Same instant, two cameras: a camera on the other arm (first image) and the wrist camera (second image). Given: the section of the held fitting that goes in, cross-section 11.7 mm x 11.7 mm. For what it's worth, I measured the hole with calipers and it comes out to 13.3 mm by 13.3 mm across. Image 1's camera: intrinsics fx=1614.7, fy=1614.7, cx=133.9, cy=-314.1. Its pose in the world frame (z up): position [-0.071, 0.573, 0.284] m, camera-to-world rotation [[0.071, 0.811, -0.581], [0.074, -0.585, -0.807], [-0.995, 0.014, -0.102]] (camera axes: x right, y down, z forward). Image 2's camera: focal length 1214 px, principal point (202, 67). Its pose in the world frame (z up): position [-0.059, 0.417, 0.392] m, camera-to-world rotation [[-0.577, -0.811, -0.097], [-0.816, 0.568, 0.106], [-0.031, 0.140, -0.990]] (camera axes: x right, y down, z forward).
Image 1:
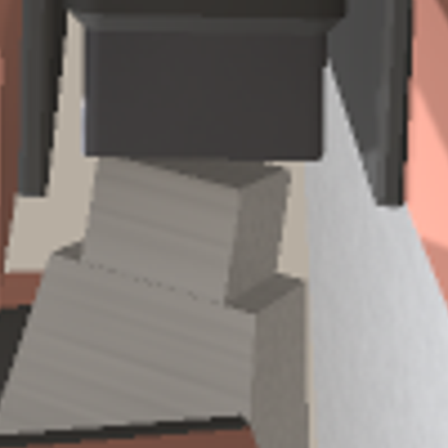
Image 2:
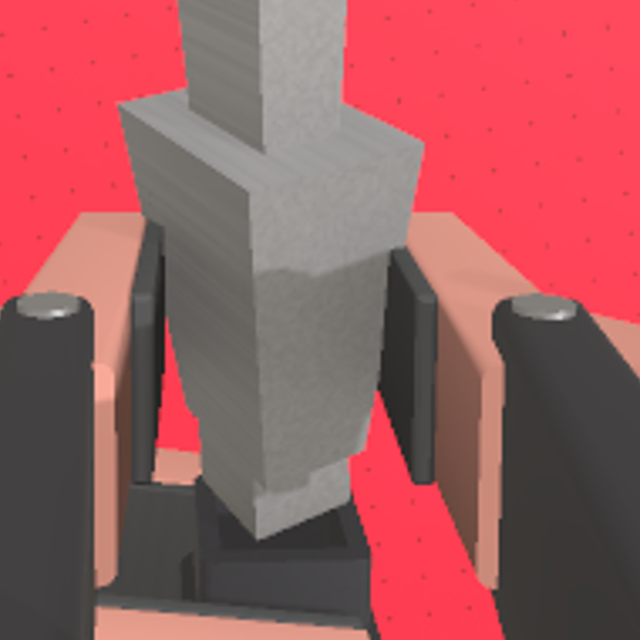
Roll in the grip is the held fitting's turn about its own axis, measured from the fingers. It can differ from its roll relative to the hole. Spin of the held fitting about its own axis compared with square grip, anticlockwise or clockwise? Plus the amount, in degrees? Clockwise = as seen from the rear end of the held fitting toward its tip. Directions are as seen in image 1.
29 deg anticlockwise
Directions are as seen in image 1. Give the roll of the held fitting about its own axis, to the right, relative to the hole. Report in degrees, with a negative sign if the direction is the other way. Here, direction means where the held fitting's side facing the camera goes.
-26
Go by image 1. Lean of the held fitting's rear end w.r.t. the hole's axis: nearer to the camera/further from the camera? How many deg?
4 deg nearer
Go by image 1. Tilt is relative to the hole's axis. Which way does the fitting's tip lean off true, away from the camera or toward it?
Away
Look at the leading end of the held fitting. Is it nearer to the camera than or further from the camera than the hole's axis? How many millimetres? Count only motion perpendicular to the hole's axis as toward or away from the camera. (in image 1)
0.4 mm nearer
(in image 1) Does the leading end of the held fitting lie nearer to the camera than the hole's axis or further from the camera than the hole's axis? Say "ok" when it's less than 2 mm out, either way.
ok
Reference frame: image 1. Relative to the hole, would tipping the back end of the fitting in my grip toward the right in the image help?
Yes
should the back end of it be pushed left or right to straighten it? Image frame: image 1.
right
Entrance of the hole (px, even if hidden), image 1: (196, 126)
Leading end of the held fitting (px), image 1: (197, 160)
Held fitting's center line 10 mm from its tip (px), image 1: (177, 290)
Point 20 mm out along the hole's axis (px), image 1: (189, 383)
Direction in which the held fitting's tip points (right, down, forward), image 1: [0.16, -0.98, 0.07]
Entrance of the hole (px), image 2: (278, 514)
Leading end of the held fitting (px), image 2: (274, 492)
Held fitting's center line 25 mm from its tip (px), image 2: (267, 289)
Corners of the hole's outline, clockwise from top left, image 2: (213, 484), (329, 481), (348, 547), (221, 550)
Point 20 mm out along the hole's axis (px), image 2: (281, 342)
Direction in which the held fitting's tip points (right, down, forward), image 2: [0.05, 0.95, 0.32]
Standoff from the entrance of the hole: 2.5 mm
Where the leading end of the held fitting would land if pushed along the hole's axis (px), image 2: (274, 513)
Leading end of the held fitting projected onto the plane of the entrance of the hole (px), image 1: (198, 128)
